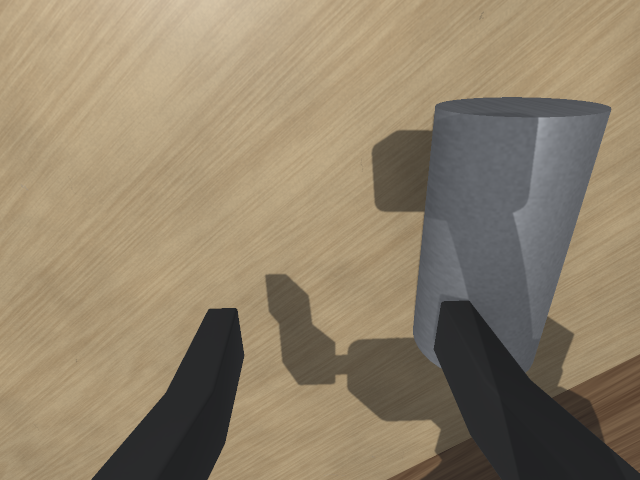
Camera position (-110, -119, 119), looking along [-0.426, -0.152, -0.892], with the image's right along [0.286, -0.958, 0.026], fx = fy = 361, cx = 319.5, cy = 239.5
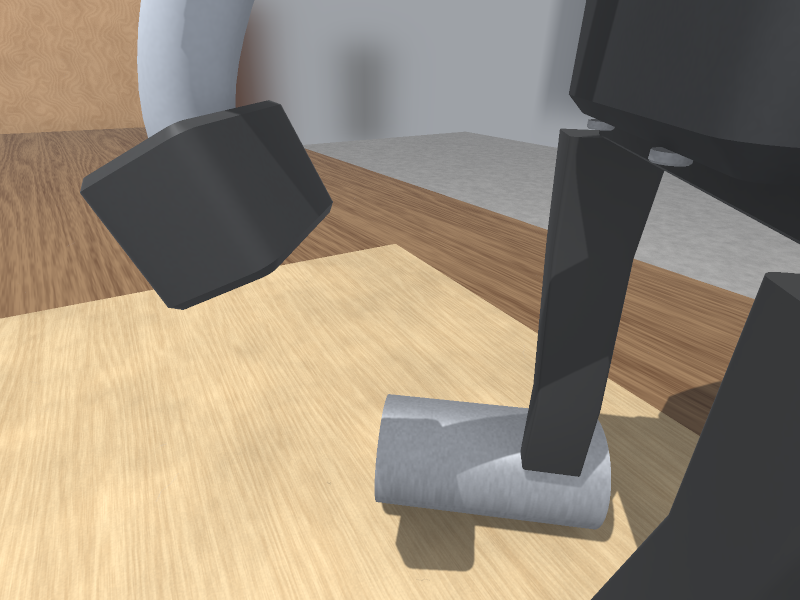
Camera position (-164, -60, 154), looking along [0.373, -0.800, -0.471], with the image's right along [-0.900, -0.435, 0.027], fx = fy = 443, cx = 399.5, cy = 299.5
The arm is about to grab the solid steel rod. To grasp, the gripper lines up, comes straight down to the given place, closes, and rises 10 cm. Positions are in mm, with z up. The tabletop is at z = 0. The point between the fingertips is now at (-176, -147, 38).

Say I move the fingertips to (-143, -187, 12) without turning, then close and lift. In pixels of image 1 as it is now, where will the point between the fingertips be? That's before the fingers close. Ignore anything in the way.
(478, 228)

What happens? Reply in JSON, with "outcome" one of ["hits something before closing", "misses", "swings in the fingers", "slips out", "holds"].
{"outcome": "holds"}

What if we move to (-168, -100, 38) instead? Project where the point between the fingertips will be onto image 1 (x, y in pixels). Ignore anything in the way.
(178, 272)
